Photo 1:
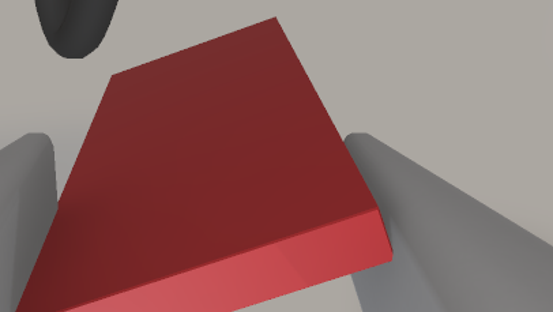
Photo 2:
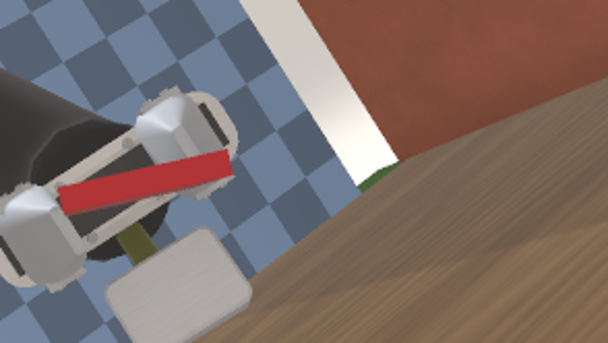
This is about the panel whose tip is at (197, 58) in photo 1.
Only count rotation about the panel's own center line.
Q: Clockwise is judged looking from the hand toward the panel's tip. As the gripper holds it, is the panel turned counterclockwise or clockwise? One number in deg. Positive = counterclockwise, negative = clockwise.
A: 20.3

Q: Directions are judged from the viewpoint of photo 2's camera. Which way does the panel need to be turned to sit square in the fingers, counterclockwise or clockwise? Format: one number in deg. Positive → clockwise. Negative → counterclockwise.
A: -20.3

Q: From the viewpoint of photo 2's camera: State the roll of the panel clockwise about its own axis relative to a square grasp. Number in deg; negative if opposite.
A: 20.3
